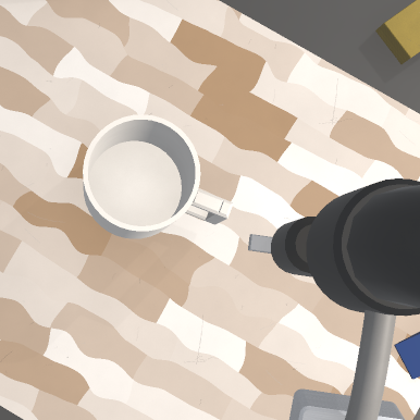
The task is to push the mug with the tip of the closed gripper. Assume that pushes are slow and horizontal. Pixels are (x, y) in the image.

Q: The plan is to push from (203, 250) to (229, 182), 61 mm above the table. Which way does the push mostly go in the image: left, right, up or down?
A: up

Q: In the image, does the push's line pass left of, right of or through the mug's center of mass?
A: Right of it

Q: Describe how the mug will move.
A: It slides, and turns counterclockwise by about 25° (seen from above).
